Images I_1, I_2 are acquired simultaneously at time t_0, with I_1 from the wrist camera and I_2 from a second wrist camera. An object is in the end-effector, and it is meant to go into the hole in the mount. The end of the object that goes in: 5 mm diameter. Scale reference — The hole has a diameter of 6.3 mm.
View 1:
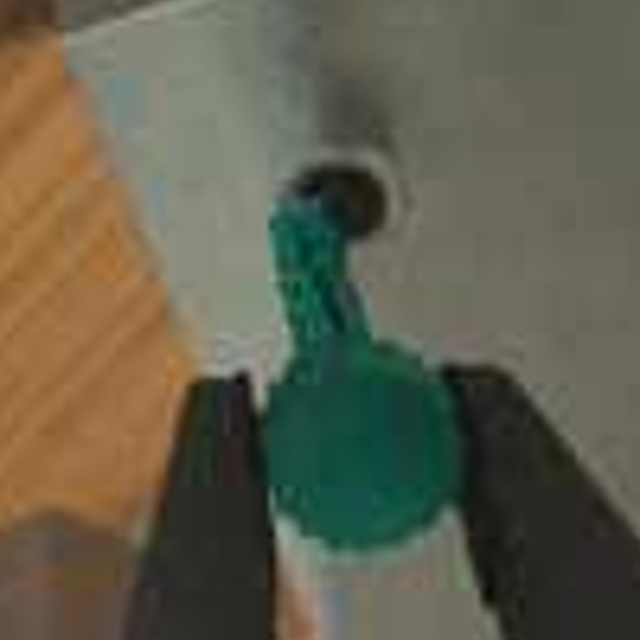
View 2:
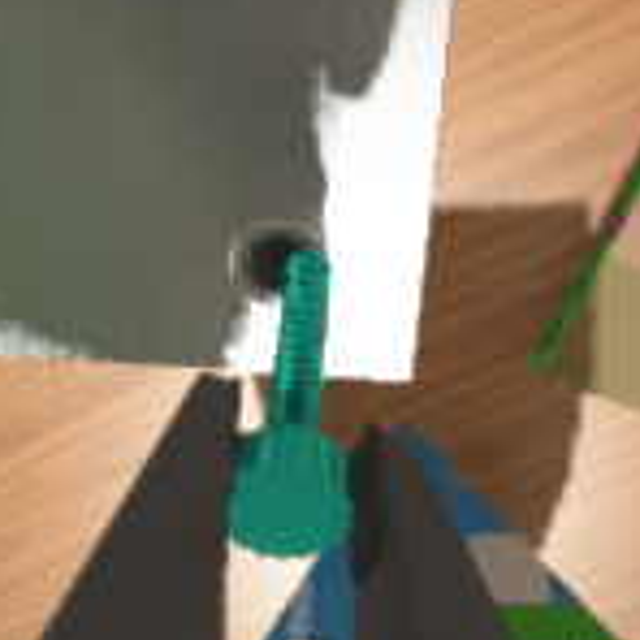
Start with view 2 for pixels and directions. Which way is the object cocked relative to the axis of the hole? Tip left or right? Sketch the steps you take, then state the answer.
Tip at [309, 267]
30 mm back along its center line: [286, 479]
If it were straight, that would be at [307, 435]
The difference has a component of 19.9 px left
At about 11.85 px/mm, that's 19.9 / 11.85 = 1.7 mm
Its rear end leans asin(1.7 / 30) = 3° that way, so its tip points right
=> Right
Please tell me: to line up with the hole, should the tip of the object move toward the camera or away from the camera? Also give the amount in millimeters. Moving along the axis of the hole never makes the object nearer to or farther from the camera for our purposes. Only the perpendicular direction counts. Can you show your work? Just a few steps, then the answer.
View 2: tip at [309, 267], hole at [278, 266]
View 1: tip at [301, 228], hole at [340, 207]
Let g be the gap along the axis, d the offset away from view 2's camera, and s the offset to the right in view 2
s ≈ 3.1 mm
In view 2 it looks 0.0 mm out along the axis: 0.47 g + 0.88 d - 0.02 s = 0.0
In view 1 it looks 0.9 mm out along the axis: 0.56 g - 0.82 d + 0.12 s = 0.9
Solving: g = 0.6 mm, d = -0.2 mm
=> 0.2 mm away
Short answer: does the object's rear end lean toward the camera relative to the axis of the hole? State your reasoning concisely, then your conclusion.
Tip at [309, 267]
30 mm back along its center line: [286, 479]
If it were straight, that would be at [307, 435]
The difference has a component of 47.3 px away from the camera
At about 9.78 px/mm, that's 47.3 / 9.78 = 4.8 mm
Its rear end leans asin(4.8 / 30) = 9° that way, so its tip points toward the camera
=> No
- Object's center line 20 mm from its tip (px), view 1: [335, 355]
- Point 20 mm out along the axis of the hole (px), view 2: [273, 370]
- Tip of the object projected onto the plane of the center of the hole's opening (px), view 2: [309, 264]
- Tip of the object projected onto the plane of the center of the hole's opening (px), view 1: [300, 224]
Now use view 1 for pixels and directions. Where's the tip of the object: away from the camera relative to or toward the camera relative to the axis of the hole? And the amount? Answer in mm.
0.7 mm away
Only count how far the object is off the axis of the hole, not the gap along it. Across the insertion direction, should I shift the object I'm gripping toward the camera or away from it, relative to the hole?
I should shift it toward the camera.
